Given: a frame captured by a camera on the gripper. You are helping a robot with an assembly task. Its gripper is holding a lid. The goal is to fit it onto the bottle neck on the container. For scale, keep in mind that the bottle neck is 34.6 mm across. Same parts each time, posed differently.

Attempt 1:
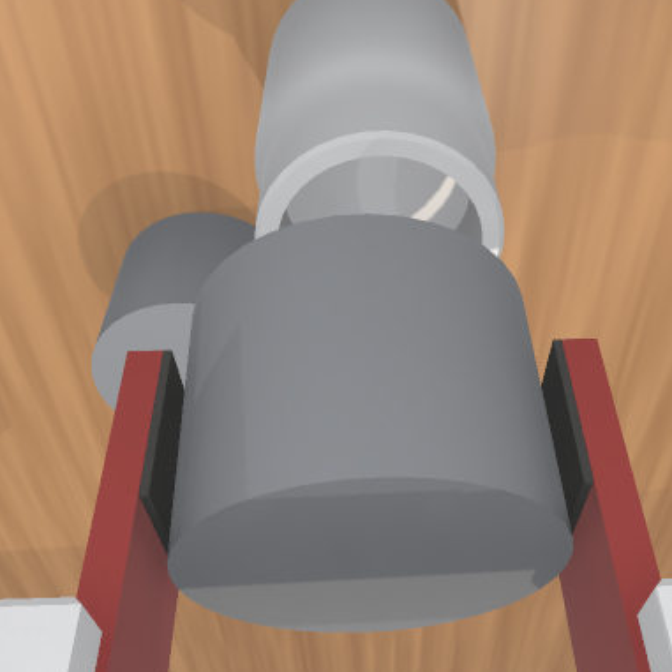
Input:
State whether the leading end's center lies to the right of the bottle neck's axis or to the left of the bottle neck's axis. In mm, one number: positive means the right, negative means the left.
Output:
-3.1
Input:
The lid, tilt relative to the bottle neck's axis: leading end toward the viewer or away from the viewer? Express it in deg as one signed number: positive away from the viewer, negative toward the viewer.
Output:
-11
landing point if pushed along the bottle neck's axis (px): (357, 246)
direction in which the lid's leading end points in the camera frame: [-0.05, -0.81, 0.59]

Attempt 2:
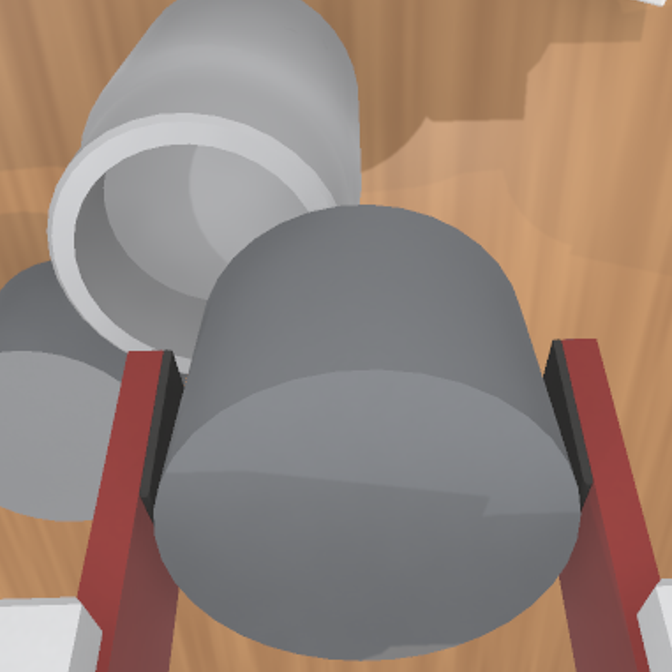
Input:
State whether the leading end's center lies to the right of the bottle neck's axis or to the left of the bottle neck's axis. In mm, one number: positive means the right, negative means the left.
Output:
+20.5
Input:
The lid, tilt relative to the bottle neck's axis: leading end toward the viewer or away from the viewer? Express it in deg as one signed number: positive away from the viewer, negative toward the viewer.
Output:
0
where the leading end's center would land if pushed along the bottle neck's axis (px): (363, 349)
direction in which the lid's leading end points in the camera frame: [-0.03, -0.59, 0.81]

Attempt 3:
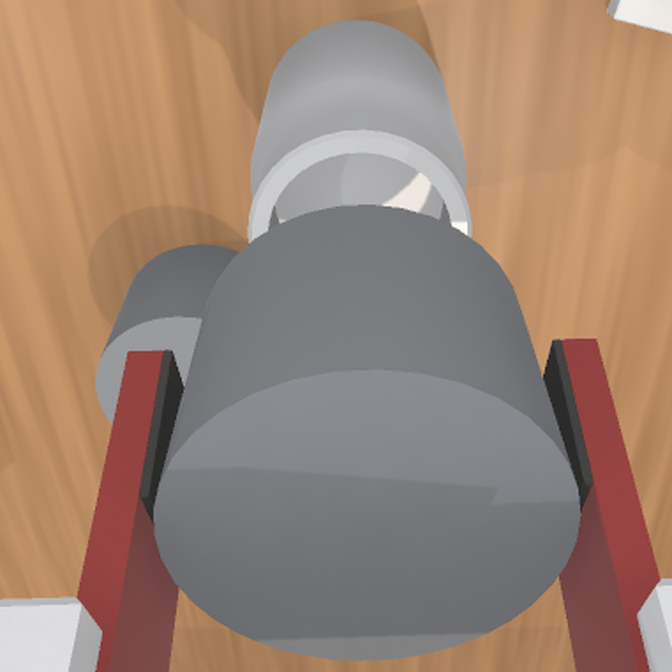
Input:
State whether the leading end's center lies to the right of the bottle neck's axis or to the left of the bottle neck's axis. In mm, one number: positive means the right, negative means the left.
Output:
0.0
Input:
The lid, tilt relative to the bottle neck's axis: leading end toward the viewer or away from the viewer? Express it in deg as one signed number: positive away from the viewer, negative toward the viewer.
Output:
0
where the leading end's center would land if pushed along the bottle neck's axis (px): (360, 239)
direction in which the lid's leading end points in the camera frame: [-0.02, -0.59, 0.81]

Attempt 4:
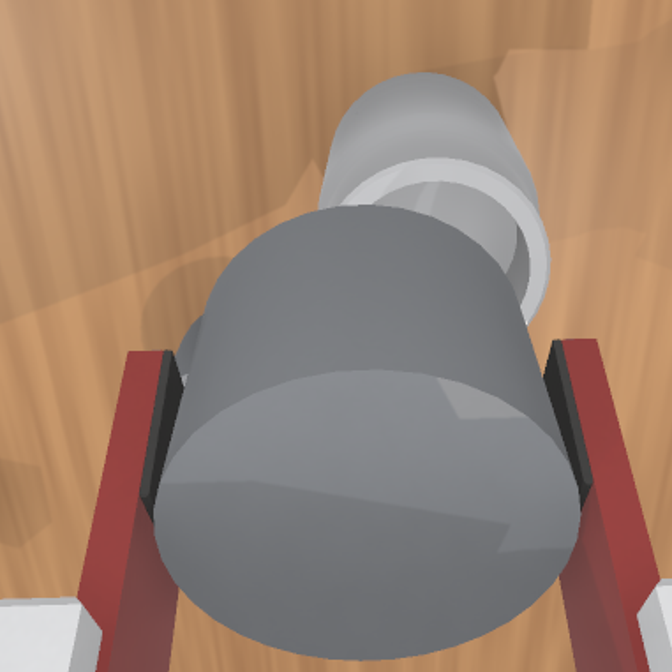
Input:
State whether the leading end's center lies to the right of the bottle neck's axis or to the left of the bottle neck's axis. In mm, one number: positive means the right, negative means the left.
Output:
-9.9
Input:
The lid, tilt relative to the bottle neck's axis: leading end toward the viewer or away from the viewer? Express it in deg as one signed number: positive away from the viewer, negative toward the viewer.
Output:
-7
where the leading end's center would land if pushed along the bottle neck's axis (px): (366, 278)
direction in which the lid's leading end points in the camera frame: [-0.03, -0.59, 0.81]

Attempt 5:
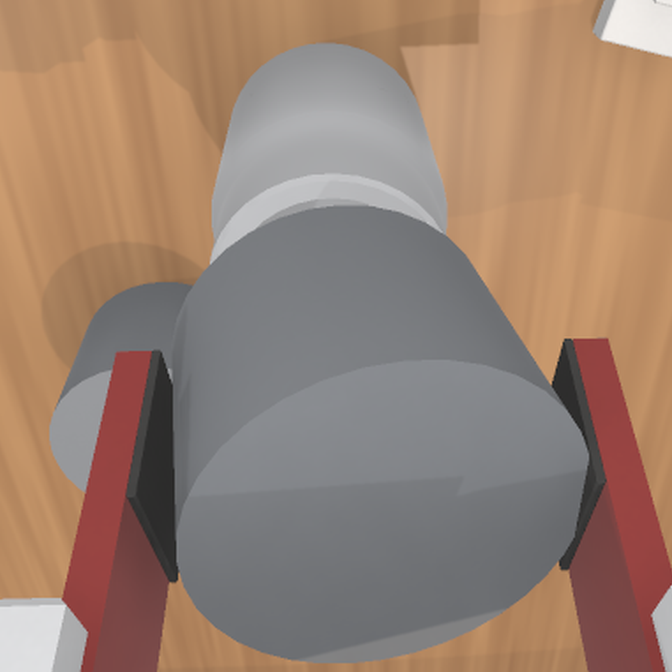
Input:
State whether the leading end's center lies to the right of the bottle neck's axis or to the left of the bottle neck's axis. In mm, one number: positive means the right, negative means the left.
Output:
+0.2
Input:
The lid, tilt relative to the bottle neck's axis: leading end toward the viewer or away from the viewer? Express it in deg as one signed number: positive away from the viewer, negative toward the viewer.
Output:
+1
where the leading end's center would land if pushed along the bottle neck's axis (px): (333, 291)
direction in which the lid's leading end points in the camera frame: [-0.21, -0.56, 0.80]

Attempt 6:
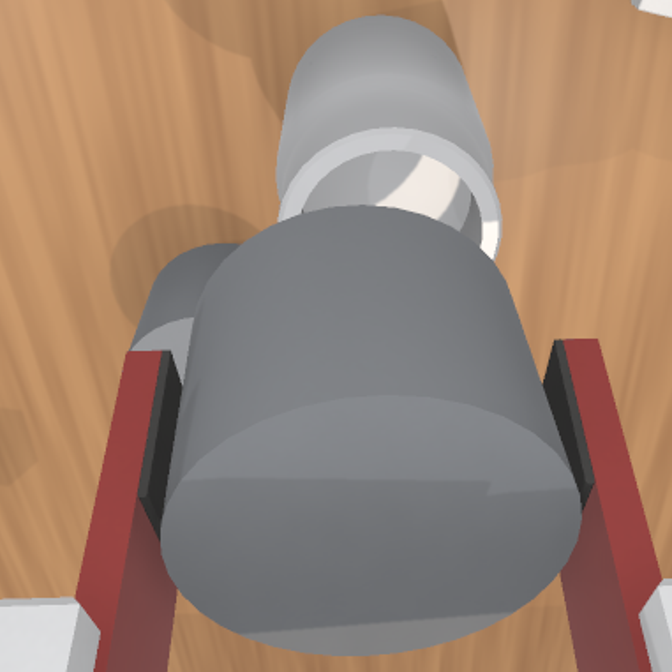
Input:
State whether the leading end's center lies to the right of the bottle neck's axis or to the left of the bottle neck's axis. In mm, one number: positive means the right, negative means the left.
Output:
-5.5
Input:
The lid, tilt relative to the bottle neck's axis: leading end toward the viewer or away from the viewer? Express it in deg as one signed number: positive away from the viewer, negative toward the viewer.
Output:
-4
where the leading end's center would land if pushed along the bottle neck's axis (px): (354, 235)
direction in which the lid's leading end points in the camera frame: [-0.07, -0.65, 0.76]

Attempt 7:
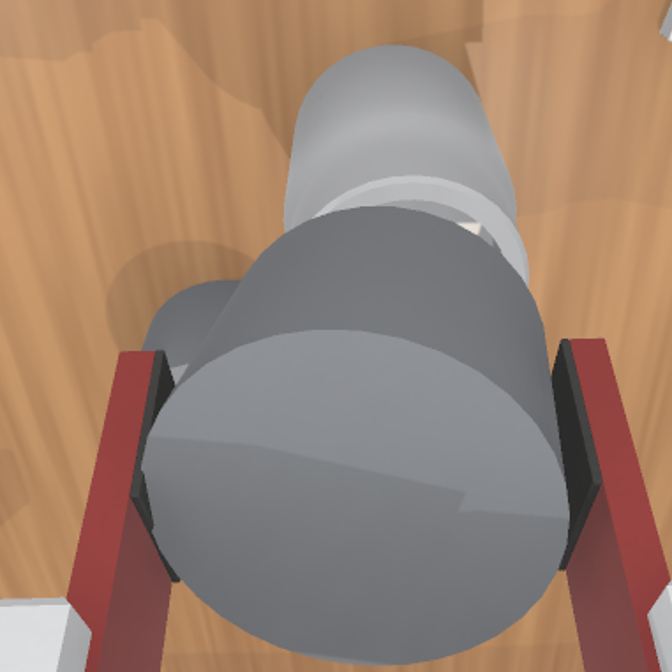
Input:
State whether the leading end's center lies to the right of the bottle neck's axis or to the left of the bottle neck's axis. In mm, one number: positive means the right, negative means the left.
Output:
-4.0
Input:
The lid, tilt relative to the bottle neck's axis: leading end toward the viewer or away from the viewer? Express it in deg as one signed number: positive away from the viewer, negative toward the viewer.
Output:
+7
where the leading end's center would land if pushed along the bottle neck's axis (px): (379, 291)
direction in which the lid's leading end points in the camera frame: [0.12, -0.49, 0.86]

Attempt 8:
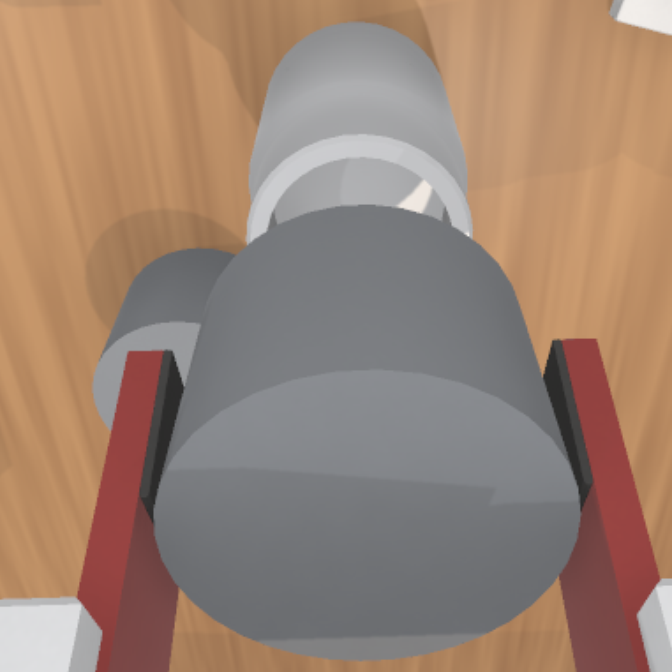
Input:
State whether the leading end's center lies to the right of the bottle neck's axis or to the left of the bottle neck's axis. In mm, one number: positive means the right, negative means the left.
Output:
0.0
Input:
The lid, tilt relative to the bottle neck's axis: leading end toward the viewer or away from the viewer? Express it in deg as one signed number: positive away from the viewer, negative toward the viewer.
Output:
0
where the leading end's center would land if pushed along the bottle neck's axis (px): (360, 245)
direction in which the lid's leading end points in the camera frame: [-0.03, -0.59, 0.81]
